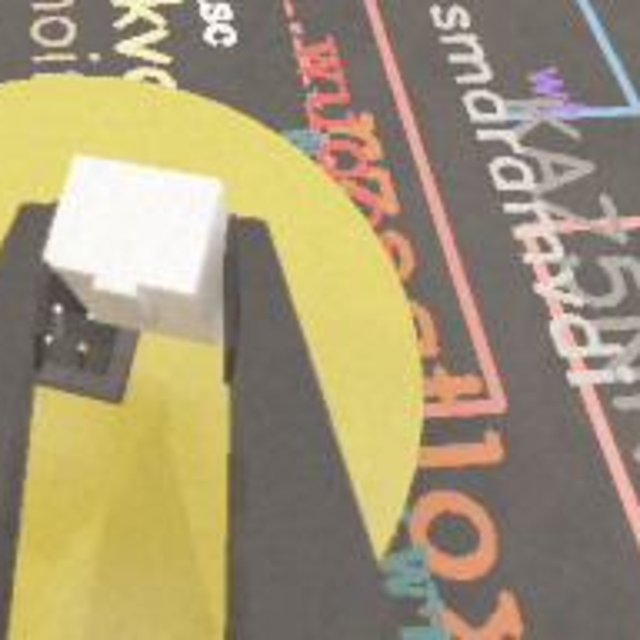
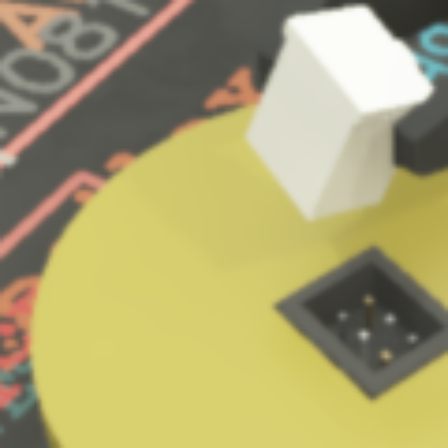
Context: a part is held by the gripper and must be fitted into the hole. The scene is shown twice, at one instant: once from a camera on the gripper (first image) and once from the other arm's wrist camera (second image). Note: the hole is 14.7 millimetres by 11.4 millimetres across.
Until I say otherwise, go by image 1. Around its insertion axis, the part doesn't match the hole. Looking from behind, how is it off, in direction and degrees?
Clockwise by 4°

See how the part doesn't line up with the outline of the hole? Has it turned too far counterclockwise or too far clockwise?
clockwise

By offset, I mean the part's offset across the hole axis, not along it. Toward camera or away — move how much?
4.1 mm away from the camera.

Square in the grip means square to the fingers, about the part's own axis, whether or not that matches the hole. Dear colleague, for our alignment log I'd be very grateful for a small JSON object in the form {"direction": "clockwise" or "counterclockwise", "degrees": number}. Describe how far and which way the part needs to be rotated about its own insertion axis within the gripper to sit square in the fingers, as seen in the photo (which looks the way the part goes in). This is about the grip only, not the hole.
{"direction": "counterclockwise", "degrees": 12}

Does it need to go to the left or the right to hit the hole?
left

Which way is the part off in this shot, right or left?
It's off to the right.

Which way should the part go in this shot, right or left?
It should go left.

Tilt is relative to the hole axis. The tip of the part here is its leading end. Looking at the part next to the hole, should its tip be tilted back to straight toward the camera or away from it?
Its tip should be tilted back toward the camera.

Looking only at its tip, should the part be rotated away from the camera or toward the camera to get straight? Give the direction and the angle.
Toward the camera, 15°

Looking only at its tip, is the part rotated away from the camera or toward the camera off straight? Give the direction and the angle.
Away from the camera, 15°

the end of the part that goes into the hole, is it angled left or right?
right

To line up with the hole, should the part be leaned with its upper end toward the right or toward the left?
Its upper end should be leaned toward the right.

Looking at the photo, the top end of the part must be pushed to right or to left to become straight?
right
